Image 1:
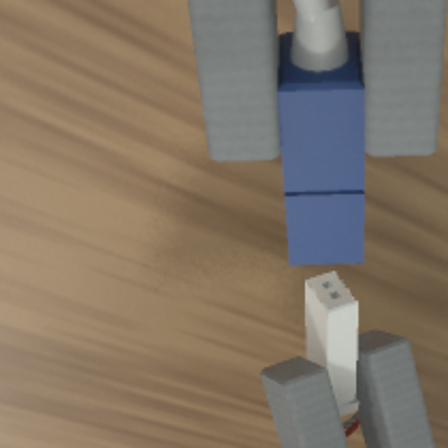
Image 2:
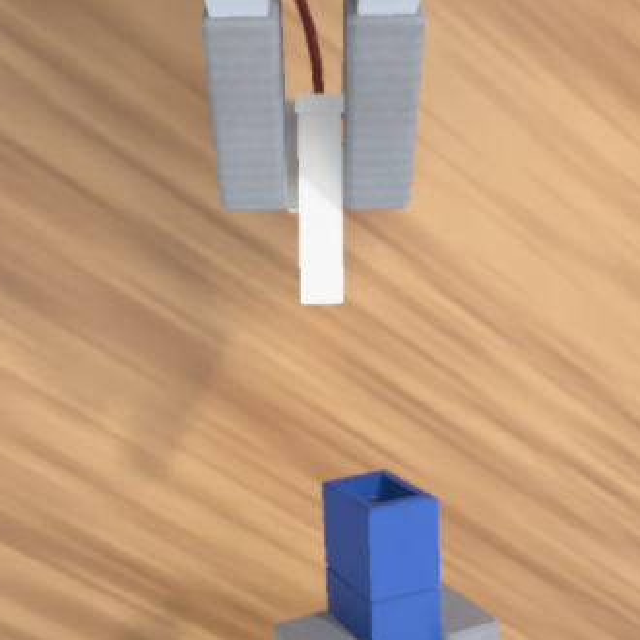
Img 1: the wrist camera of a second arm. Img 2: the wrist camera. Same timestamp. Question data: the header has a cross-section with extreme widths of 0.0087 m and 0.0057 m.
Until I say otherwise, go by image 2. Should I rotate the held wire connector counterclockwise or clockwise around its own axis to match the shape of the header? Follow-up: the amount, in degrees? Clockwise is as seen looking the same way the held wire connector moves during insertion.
counterclockwise, 24.8°
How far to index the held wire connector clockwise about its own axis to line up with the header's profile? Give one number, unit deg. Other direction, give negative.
-24.8
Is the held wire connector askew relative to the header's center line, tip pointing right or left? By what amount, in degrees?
left, 1.5°
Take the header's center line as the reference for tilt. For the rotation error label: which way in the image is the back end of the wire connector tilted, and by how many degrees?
Right, 1.5°
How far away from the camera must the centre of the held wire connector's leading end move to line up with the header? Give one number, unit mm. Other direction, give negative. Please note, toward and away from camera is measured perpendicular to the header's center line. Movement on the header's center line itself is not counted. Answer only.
-11
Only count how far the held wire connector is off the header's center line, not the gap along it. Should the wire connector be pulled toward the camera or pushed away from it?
pulled
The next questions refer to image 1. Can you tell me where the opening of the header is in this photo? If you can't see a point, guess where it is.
(325, 234)
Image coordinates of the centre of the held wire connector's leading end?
(331, 290)
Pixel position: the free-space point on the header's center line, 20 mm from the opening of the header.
(329, 347)
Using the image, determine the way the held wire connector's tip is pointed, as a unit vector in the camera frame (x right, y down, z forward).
[0.01, -0.72, -0.70]
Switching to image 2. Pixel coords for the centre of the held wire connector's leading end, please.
(321, 300)
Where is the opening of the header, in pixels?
(378, 488)
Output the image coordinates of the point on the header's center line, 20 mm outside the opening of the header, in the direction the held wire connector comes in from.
(373, 315)
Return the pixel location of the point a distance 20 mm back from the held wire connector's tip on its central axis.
(319, 132)
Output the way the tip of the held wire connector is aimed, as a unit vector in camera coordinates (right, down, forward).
[0.02, 0.98, 0.19]
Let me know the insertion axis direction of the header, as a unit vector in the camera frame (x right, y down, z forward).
[0.04, 0.98, 0.19]
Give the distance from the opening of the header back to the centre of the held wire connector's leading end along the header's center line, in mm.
21 mm
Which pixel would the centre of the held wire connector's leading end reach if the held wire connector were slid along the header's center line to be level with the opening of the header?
(328, 461)
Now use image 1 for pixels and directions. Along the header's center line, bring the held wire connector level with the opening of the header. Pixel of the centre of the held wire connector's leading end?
(327, 175)
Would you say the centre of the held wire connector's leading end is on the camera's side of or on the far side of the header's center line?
far side
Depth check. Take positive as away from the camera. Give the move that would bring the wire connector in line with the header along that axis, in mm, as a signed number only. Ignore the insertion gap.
-12
